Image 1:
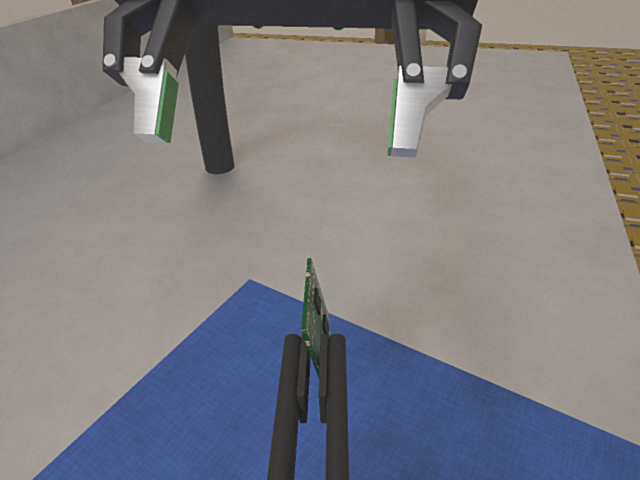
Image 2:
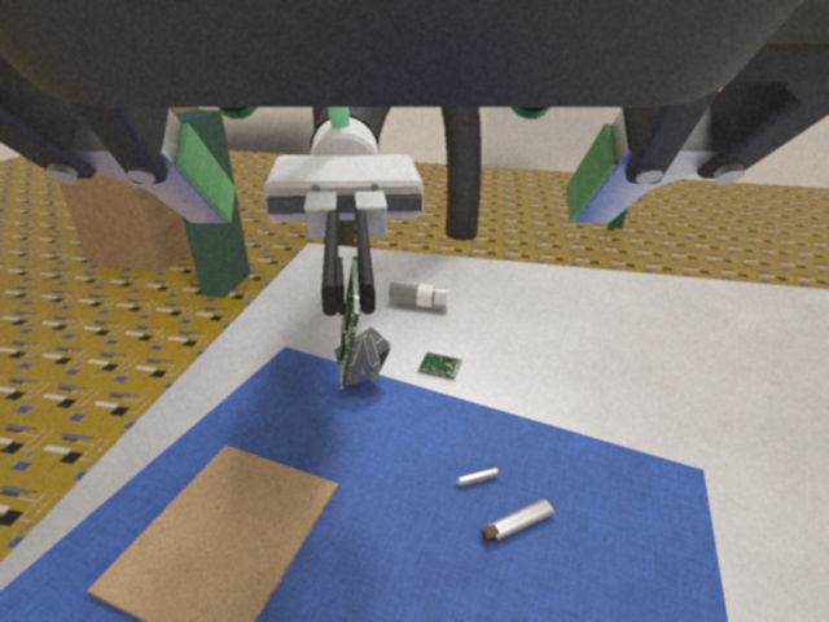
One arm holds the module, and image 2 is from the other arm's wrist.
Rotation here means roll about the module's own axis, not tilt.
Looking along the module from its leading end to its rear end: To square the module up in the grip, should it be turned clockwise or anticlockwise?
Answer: Anticlockwise
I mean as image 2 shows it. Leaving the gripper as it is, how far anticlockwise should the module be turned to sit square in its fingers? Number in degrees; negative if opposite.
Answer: 11
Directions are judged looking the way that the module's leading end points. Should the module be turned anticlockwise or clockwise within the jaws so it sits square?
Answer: Clockwise
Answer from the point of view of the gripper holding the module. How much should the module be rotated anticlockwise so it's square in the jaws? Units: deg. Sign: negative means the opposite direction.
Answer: -11
